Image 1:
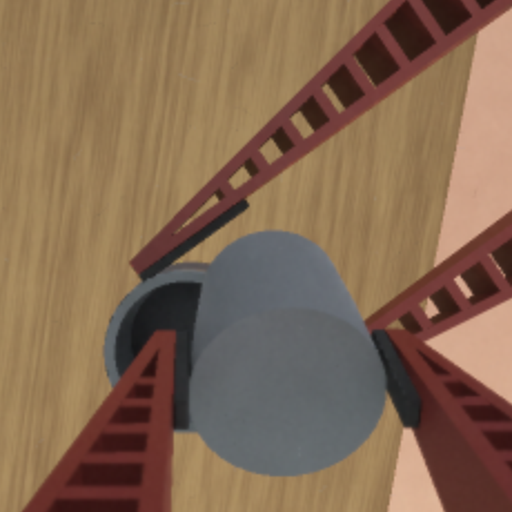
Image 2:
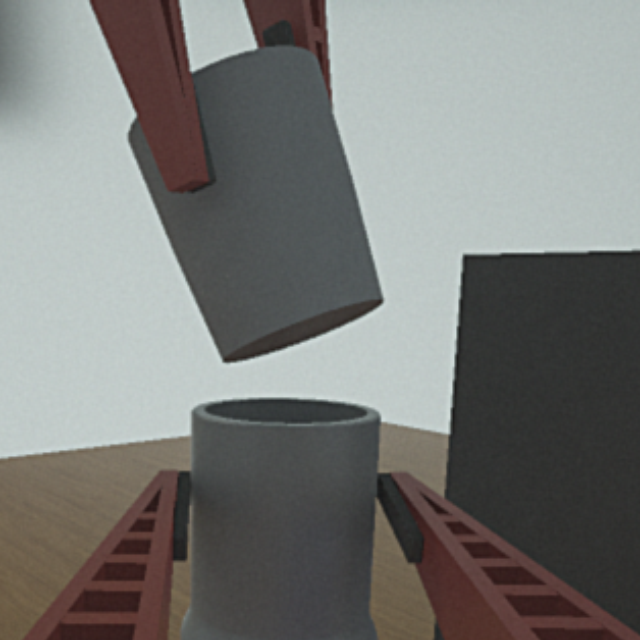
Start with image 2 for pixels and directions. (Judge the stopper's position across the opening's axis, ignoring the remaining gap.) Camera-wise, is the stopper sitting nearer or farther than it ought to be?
nearer

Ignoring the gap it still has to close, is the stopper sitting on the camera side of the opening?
Yes

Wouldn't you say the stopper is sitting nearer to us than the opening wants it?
Yes

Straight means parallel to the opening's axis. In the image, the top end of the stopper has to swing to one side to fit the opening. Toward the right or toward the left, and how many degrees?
Toward the right, 21°

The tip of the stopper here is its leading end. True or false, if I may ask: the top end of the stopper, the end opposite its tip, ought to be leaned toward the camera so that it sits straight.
True

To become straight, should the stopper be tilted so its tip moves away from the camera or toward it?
It should be tilted so its tip moves away from the camera.

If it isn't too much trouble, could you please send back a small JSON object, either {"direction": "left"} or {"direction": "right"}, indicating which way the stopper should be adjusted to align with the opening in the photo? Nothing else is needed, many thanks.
{"direction": "left"}
